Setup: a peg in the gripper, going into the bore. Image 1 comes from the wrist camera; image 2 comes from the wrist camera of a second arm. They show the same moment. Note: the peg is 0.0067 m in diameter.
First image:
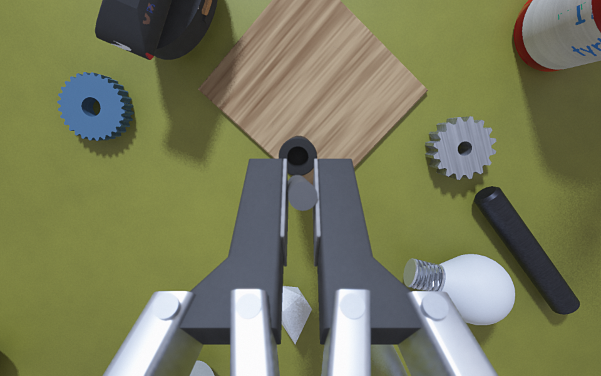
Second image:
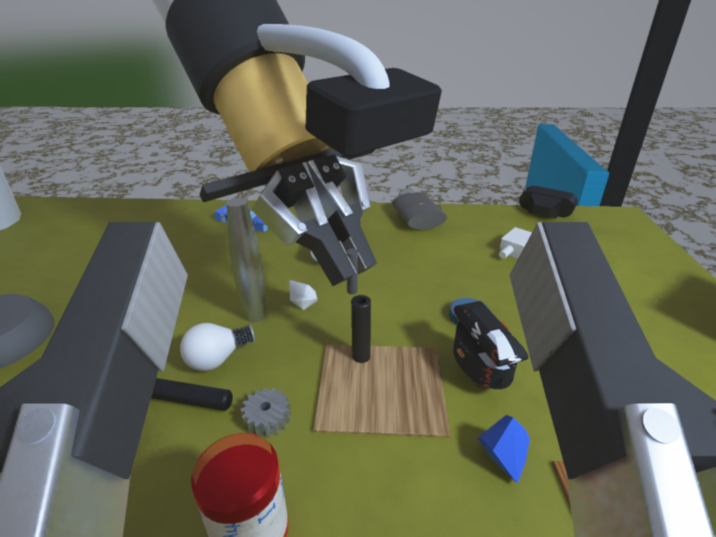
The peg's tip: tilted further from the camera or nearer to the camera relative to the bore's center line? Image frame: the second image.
Further

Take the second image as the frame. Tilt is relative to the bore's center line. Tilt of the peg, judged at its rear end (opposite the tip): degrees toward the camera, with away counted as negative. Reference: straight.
6°

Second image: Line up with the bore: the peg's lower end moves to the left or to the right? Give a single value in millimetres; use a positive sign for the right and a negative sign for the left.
6

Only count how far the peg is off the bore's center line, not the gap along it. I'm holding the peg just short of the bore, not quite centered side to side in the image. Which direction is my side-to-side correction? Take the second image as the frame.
Rightward.

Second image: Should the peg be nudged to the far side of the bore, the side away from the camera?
No

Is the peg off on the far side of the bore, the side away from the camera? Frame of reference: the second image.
Yes

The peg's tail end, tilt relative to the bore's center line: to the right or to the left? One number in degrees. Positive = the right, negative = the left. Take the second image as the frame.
1
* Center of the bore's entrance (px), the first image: (297, 157)
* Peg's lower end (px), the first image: (297, 185)
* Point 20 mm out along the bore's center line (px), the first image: (297, 162)
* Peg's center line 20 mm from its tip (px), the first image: (300, 191)
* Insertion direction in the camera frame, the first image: [0.00, -0.17, 0.99]
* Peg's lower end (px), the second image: (352, 291)
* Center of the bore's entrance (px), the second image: (361, 300)
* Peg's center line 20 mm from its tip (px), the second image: (352, 266)
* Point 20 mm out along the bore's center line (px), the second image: (360, 274)
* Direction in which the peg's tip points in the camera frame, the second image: [0.00, 0.79, 0.61]
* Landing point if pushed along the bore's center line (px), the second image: (352, 294)
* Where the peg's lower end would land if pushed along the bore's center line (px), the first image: (297, 184)

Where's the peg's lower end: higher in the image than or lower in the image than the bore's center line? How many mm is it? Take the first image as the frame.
9 mm lower

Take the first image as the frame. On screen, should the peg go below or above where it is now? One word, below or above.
above
